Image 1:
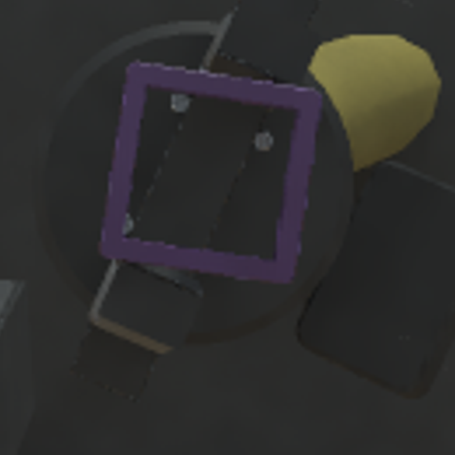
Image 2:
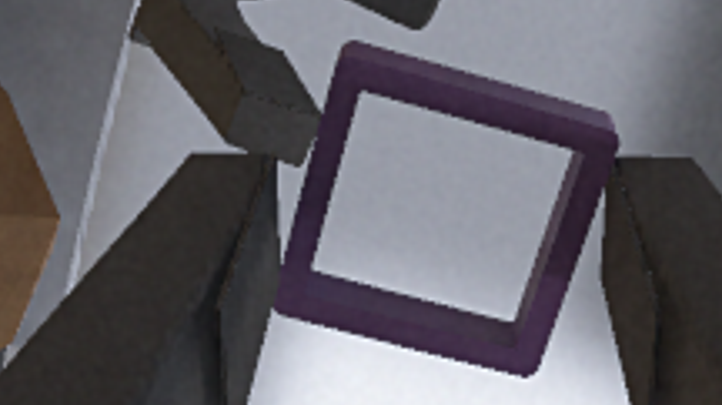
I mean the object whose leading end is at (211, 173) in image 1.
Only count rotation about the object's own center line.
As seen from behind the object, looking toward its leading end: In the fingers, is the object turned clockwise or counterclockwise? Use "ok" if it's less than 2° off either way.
Clockwise

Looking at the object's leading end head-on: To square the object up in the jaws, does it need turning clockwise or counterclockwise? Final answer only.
Clockwise

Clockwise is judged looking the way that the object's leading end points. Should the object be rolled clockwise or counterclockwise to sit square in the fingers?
Counterclockwise
